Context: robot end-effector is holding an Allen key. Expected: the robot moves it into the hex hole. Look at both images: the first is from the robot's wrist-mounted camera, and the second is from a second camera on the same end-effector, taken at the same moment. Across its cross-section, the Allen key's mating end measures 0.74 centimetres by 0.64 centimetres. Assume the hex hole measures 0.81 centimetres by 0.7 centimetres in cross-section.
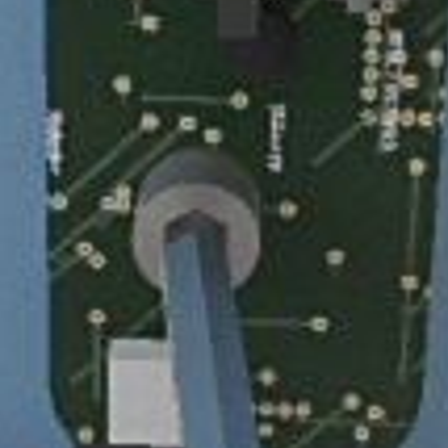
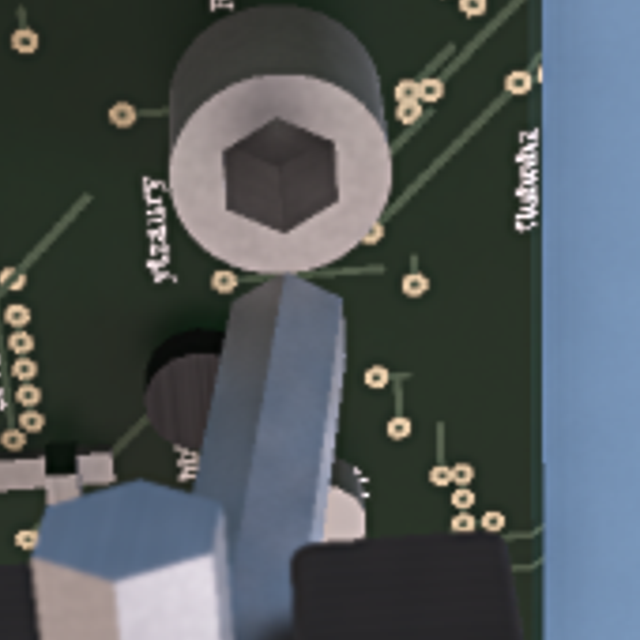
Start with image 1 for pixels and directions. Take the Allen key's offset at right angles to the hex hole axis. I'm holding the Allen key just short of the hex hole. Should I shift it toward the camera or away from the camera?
I should shift it away from the camera.
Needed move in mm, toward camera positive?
-3.4 mm
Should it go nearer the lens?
No
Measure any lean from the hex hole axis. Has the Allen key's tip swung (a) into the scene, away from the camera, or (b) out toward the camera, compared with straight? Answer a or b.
b
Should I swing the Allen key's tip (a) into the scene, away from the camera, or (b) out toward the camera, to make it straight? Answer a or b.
a
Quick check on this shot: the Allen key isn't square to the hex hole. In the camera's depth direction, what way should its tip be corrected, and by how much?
Away from the camera, 5°
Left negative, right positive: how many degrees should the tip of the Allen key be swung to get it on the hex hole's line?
6°
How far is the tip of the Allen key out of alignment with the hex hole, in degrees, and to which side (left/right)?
6 degrees, left
